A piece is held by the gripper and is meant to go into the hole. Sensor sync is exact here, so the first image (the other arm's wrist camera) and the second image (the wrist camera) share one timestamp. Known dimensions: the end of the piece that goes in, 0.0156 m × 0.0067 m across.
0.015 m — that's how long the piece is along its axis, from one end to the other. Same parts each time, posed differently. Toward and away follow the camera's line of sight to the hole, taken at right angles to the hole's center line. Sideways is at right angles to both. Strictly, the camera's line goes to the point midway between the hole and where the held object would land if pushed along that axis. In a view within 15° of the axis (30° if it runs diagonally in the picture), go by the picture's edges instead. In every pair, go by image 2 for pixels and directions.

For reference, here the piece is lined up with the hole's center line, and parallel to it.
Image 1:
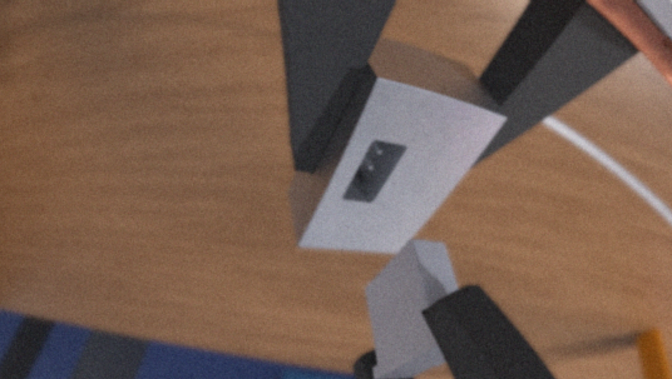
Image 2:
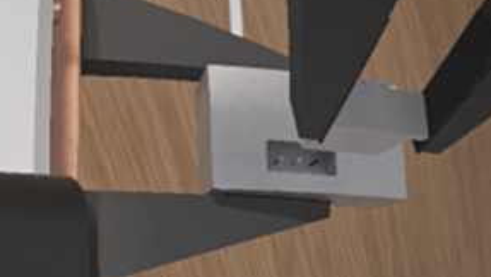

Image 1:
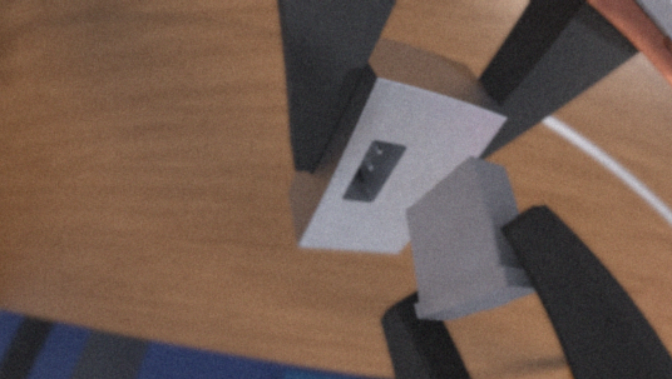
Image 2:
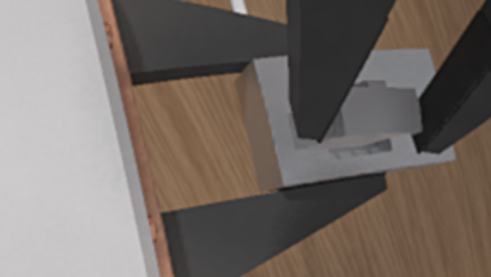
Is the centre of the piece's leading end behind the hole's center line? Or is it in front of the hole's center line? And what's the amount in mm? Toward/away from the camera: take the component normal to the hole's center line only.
In front, 15 mm
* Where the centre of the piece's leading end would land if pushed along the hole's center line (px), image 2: [294, 145]
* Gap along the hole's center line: 16 mm
